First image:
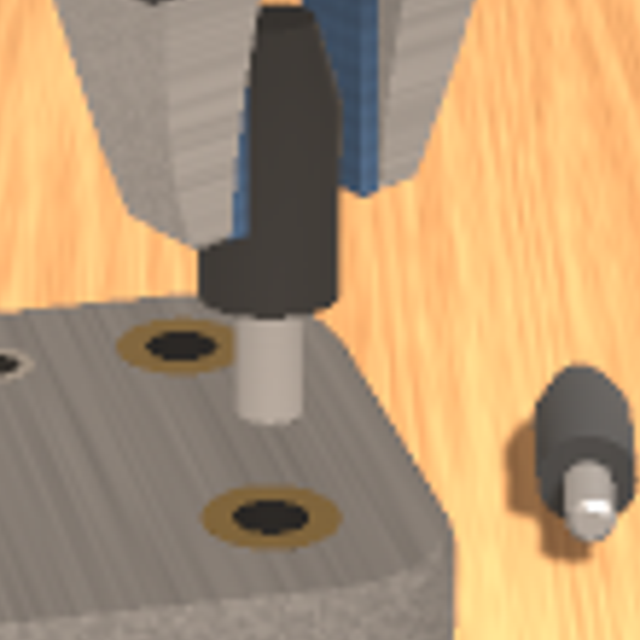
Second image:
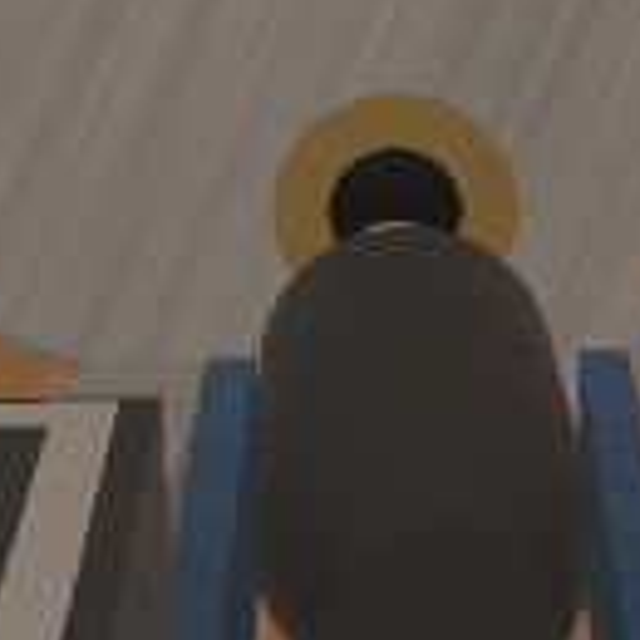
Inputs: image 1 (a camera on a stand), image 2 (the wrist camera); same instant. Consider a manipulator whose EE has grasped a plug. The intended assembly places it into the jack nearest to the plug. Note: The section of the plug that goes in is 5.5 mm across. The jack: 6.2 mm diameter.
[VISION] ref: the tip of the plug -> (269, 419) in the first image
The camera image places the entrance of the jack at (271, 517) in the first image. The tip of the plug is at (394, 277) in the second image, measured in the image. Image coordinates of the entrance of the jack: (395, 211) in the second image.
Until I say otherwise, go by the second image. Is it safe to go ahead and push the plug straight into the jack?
Not yet. Swing the plug's tail end 2 deg to the left and 3 deg further from the camera, pivoting on its tip. Then push it straight in.
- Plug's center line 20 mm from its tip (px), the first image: (268, 187)
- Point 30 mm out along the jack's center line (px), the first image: (271, 180)
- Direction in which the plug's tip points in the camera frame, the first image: [0.05, 0.94, 0.35]
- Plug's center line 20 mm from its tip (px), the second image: (416, 457)
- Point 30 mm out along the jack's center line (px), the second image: (395, 505)
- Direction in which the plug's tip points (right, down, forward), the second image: [-0.04, -0.22, 0.98]
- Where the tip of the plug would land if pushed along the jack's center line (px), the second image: (394, 207)
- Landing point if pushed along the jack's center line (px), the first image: (269, 516)
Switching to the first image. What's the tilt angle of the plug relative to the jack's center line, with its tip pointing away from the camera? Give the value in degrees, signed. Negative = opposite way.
-4
